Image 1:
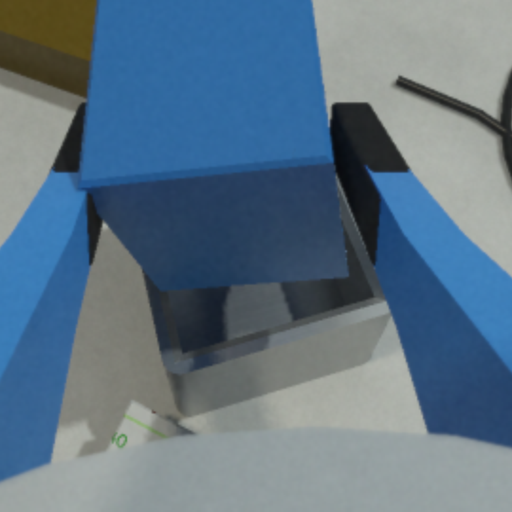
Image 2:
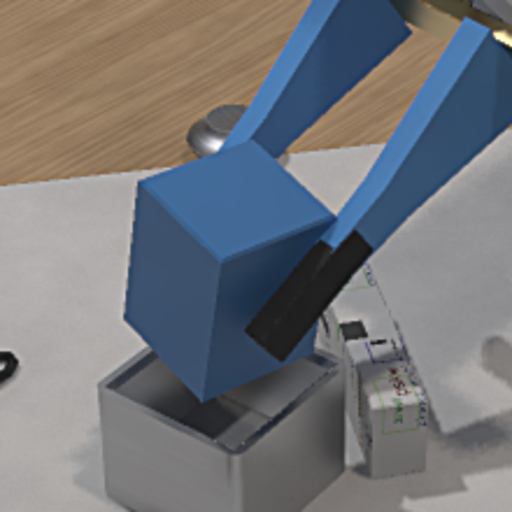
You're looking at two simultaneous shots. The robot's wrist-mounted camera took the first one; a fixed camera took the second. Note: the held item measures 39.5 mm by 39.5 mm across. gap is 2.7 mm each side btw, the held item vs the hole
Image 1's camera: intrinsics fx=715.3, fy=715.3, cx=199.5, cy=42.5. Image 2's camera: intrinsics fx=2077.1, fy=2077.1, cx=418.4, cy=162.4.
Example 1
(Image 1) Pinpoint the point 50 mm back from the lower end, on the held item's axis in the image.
(203, 76)
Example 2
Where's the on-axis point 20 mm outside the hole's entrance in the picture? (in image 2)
(220, 320)
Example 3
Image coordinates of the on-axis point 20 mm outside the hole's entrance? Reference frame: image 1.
(251, 190)
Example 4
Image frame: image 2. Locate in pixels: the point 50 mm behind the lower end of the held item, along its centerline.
(236, 205)
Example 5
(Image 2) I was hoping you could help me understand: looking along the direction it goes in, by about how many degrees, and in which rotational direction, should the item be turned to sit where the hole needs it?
15° counterclockwise
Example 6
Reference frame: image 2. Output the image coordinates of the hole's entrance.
(222, 375)
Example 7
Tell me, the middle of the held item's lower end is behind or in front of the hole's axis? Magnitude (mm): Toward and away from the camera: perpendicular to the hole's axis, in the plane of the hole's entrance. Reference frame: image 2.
In front, 1.0 mm
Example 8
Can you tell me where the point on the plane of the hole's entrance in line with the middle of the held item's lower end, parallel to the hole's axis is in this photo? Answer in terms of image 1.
(248, 225)
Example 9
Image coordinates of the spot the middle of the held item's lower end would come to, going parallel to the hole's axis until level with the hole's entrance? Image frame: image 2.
(219, 377)
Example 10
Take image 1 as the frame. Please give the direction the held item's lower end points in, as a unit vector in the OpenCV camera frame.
[0.21, 0.58, 0.79]
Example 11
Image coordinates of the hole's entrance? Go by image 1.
(250, 229)
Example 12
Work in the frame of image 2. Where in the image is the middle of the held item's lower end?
(218, 338)
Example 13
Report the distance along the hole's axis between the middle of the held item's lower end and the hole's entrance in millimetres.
14.3 mm
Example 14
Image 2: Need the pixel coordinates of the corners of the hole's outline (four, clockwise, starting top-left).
(113, 385), (211, 311), (329, 364), (234, 444)
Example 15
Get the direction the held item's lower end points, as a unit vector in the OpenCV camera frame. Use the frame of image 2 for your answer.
[-0.16, 0.78, 0.60]
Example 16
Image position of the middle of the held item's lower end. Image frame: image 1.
(248, 197)
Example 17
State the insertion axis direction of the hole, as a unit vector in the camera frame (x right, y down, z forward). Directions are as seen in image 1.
[0.04, 0.63, 0.78]
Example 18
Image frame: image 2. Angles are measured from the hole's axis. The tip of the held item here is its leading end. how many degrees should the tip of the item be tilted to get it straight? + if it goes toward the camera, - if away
+6°
